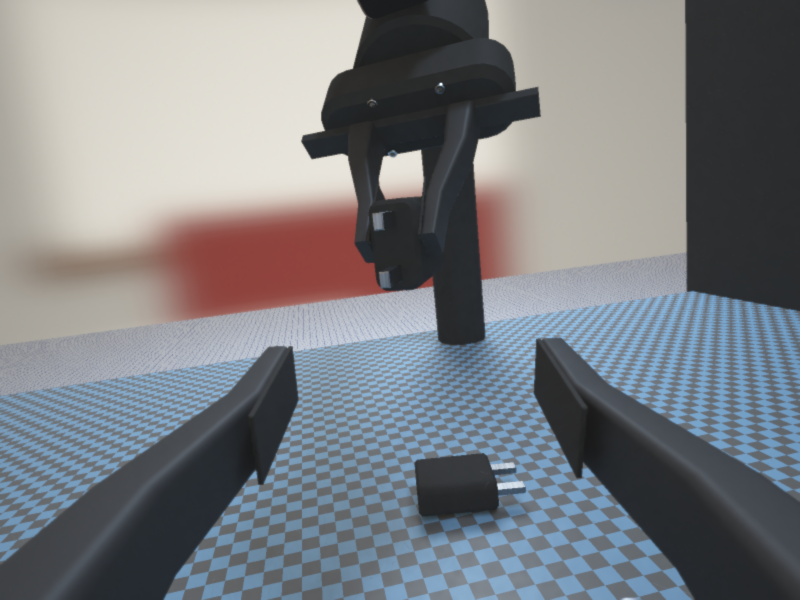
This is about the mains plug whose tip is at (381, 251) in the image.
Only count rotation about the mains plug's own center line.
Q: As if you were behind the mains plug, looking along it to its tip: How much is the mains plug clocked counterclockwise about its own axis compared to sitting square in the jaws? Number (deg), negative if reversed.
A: +2
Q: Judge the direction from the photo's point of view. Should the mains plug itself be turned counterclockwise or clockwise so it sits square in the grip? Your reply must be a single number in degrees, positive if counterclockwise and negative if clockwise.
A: +2
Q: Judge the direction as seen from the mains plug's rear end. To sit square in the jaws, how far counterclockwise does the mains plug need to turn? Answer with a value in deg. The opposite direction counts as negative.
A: -2
